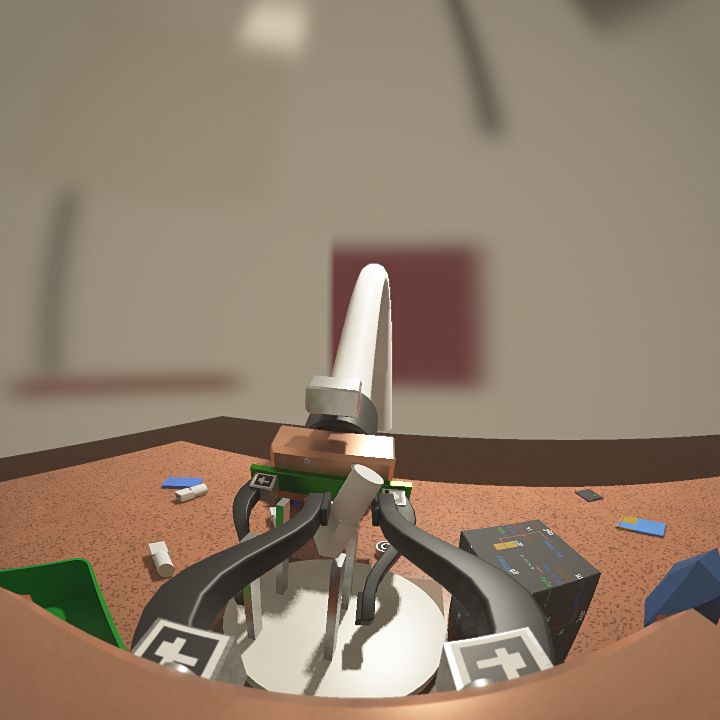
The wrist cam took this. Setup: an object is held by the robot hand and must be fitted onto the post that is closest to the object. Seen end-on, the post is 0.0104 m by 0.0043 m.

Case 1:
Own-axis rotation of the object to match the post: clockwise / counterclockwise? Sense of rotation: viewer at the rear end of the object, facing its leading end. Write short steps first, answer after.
Across its leading end, its midline runs from (315, 543) to (333, 548)
Matched to the post, that would run from (315, 540) to (333, 551)
So it's rolled about 30° counterclockwise
Answer: clockwise
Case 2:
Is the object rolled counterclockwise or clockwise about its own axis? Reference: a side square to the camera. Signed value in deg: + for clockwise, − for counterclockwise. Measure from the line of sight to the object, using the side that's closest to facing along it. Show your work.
Across its leading end, its midline runs from (315, 543) to (333, 548)
Square to the camera, that would run from (315, 540) to (333, 551)
So it's rolled about 33° counterclockwise
Answer: -33
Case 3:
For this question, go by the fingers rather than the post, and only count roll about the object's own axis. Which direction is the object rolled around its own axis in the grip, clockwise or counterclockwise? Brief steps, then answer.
Across its leading end, its midline runs from (315, 543) to (333, 548)
Square in the fingers, that would run from (315, 541) to (333, 550)
So it's rolled about 21° counterclockwise
Answer: counterclockwise
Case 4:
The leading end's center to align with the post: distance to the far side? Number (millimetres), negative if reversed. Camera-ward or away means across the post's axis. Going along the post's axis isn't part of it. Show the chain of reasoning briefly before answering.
Leading end at (324, 546), post at (338, 559)
Gap along the axis ≈ 3.4 mm
Pushed straight on, it lands at (323, 552)
Its miss has a component of 5.9 px to the far side
Scale that way ≈ 1.28 px/mm
Offset = 5.9 / 1.28 = 4.6 mm
Answer: -4.6
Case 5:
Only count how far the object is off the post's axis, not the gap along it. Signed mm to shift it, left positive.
-6.6 mm
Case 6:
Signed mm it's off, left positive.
6.6 mm
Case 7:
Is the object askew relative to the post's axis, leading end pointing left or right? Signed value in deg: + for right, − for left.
-23
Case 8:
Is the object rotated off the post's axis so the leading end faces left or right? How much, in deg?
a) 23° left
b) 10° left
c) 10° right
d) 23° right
a
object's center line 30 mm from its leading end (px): (357, 492)
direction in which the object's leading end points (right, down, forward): [-0.48, 0.88, 0.04]
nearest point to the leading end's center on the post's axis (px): (339, 553)
